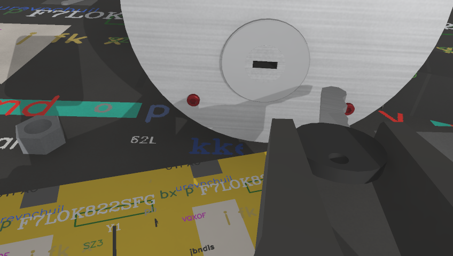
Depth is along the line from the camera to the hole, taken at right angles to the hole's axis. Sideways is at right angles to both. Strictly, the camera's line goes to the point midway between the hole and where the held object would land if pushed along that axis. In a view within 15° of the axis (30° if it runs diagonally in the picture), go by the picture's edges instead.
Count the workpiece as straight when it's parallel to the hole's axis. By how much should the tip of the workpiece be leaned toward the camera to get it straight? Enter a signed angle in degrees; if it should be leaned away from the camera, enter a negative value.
12.4°

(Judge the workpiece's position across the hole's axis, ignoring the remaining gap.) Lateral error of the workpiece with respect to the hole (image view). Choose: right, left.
Right

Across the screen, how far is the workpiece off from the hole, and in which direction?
19.4 mm to the right

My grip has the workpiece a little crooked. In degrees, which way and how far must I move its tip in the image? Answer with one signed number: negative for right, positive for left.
8.6°

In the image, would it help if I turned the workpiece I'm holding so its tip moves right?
No

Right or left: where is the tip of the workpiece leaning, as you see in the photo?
right

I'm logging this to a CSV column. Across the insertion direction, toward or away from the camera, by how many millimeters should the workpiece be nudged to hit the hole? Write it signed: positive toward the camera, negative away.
11.7
